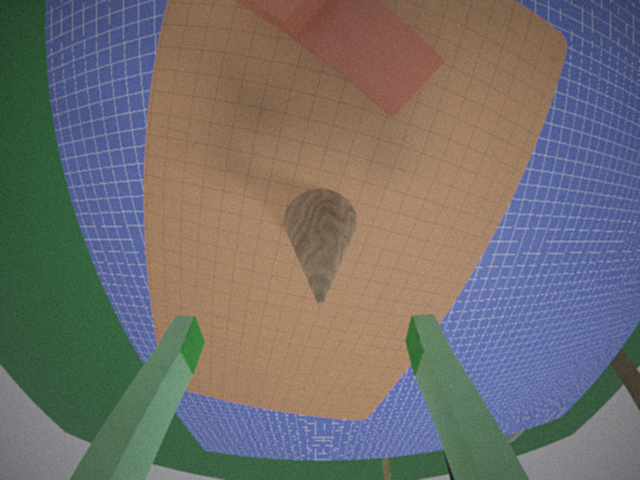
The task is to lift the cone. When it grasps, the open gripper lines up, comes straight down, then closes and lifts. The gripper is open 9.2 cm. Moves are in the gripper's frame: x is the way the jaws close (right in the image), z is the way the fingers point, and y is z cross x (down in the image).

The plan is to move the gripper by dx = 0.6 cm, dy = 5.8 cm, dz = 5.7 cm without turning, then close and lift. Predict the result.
The fingers miss it, and close on air.

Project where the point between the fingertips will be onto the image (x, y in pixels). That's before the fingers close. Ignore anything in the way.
(319, 328)

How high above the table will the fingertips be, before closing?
6.8 cm

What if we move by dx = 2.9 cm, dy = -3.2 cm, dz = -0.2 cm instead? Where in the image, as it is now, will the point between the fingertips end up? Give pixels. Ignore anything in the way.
(378, 274)

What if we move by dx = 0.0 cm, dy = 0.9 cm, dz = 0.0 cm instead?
(303, 346)

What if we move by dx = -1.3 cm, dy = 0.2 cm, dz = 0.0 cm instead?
(272, 336)

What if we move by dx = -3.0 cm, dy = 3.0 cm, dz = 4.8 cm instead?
(259, 307)
